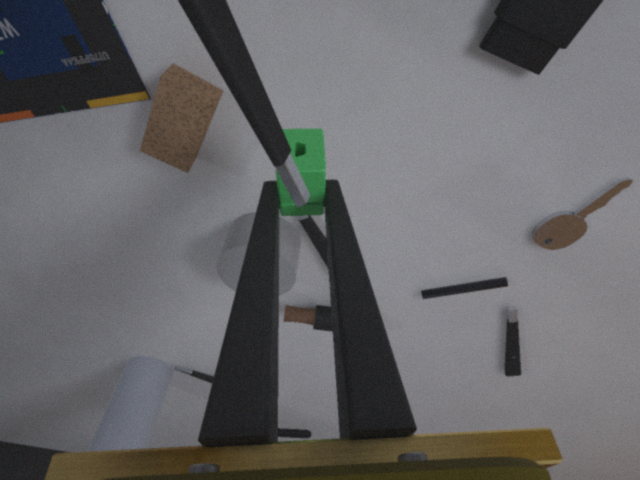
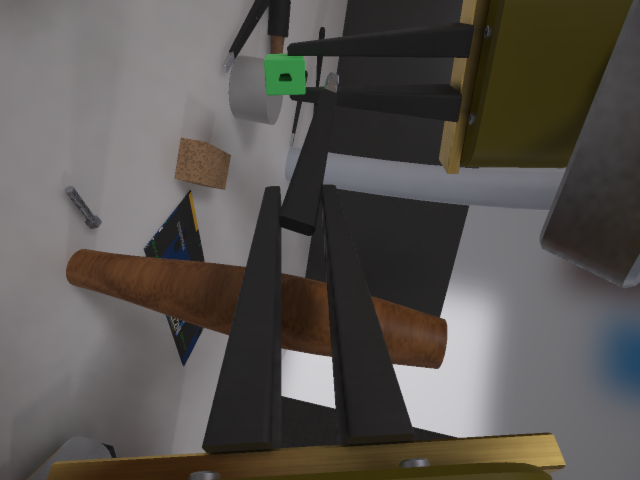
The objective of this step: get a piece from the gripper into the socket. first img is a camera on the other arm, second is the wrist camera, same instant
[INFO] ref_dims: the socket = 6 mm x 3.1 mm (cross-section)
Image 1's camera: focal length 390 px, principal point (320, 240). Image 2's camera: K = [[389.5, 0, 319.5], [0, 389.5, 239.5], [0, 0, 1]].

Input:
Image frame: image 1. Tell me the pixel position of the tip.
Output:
(303, 199)
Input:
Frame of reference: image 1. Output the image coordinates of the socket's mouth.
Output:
(300, 148)
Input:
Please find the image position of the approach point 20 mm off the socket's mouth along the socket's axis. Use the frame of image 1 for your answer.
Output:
(298, 92)
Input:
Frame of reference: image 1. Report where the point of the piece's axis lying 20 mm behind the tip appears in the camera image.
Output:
(272, 136)
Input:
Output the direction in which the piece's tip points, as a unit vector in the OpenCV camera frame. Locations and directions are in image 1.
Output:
[0.34, 0.65, 0.68]
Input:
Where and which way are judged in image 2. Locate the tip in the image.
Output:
(333, 76)
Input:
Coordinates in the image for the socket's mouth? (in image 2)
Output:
(285, 77)
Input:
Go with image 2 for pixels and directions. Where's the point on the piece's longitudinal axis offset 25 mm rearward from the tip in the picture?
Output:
(325, 108)
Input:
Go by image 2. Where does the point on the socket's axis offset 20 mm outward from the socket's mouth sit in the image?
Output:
(285, 85)
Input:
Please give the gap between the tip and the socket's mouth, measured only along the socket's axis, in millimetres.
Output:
3
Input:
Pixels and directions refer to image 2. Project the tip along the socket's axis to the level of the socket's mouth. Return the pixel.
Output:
(333, 75)
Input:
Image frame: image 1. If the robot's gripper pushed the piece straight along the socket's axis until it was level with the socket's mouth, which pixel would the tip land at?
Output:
(304, 206)
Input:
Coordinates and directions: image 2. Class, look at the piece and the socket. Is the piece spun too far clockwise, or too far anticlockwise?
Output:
clockwise
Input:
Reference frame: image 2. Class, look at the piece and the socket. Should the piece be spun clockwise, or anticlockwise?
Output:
anticlockwise
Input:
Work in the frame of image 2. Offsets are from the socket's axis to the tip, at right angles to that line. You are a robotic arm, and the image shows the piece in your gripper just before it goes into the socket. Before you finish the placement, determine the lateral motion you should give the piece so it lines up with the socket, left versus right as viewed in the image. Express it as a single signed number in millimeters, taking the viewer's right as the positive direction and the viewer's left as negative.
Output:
-21 mm
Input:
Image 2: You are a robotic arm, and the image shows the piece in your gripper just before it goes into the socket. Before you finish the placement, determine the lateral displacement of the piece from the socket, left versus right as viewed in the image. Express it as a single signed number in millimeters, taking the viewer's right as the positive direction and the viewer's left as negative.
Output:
+21 mm
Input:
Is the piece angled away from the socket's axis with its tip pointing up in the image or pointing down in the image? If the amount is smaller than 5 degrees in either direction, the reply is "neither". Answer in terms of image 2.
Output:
up
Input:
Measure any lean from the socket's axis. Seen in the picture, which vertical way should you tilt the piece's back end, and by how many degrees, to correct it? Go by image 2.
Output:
Up, 20°
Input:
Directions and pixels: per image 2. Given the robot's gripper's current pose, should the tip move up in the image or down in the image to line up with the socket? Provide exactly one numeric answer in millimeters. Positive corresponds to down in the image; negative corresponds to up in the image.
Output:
1
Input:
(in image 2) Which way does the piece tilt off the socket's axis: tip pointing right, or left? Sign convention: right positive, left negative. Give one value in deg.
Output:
13
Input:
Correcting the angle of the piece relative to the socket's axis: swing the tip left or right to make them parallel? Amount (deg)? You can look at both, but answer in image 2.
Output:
13 degrees left
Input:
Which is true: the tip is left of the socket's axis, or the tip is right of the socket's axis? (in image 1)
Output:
right
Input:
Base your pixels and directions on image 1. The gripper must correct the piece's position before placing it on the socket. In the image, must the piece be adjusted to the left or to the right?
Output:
To the left
